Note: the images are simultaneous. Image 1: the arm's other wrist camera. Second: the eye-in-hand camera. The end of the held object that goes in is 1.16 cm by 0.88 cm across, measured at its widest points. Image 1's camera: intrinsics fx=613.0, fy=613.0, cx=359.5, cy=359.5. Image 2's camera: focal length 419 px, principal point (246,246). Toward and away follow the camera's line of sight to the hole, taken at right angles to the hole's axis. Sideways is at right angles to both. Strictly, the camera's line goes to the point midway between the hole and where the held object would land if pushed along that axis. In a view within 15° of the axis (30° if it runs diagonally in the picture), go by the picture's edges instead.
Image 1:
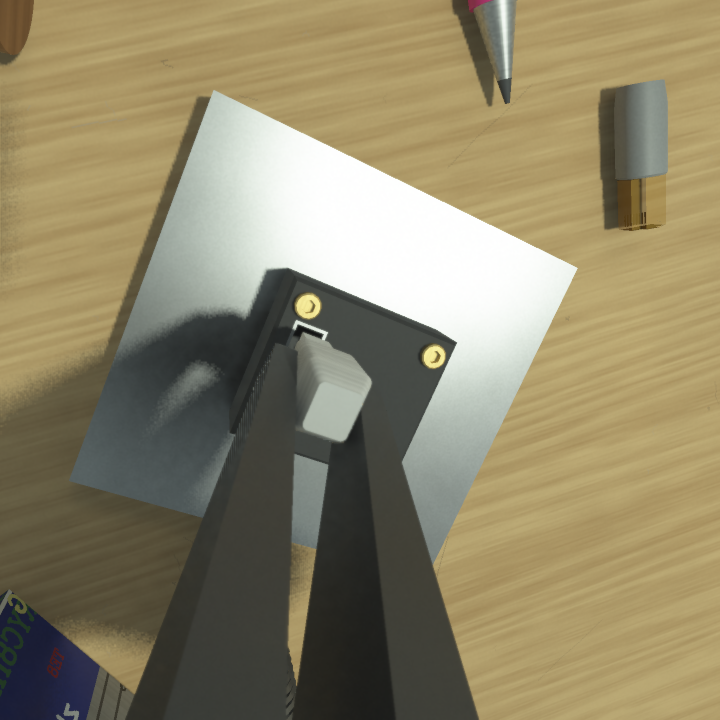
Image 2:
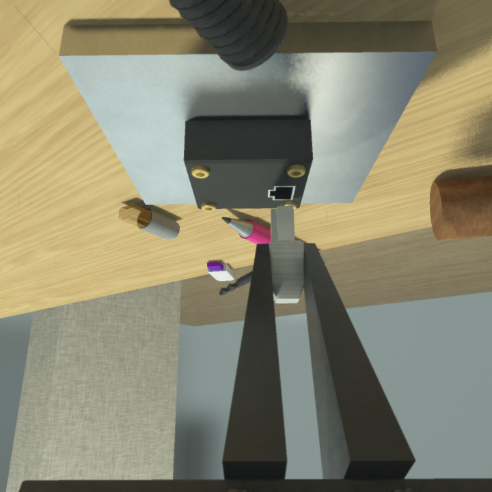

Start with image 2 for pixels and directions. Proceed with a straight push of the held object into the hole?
Yes. It's lined up and straight, so slide it straight in.
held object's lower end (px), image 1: (306,359)
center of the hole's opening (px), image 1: (301,351)
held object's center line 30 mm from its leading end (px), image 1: (326,399)
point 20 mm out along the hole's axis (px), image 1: (312,373)
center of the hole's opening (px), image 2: (283,193)
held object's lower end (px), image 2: (284,211)
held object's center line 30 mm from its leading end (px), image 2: (286,283)
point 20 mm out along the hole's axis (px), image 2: (285,238)
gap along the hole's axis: 8 mm
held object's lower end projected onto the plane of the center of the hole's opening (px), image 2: (283,193)
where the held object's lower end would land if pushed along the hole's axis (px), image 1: (301,351)
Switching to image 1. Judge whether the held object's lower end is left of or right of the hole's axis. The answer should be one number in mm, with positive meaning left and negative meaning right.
0
